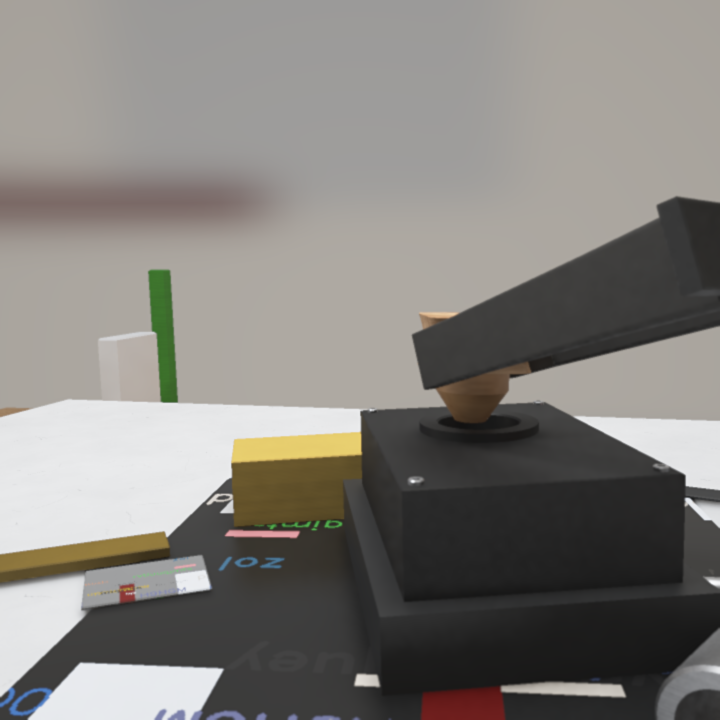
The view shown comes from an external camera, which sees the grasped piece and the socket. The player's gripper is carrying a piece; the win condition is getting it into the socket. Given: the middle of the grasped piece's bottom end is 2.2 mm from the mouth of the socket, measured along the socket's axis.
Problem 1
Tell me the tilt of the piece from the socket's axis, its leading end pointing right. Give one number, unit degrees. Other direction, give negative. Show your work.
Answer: Leading end at x=470, y=419
10 mm back along its center line: x=471, y=395
If it were straight, that would be at x=470, y=395
The difference has a component of 1.1 px right
At about 2.49 px/mm, that's 1.1 / 2.49 = 0.4 mm
Its top leans asin(0.4 / 10) = 2° that way, so its leading end points left
Answer: -2
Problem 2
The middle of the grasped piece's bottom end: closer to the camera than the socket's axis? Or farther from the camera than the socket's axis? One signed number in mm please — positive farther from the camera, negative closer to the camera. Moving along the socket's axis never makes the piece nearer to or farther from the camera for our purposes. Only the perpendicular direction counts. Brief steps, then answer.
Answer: Leading end at x=470, y=419, socket at x=478, y=420
Gap along the axis ≈ 2.2 mm
Pushed straight in, it lands at x=470, y=424
Its miss has a component of 4.3 px closer to the camera
Scale that way ≈ 0.51 px/mm
Offset = 4.3 / 0.51 = 8.4 mm
Answer: -8.4
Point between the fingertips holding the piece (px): x=466, y=356
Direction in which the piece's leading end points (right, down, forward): [-0.02, 0.99, 0.13]
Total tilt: 2°
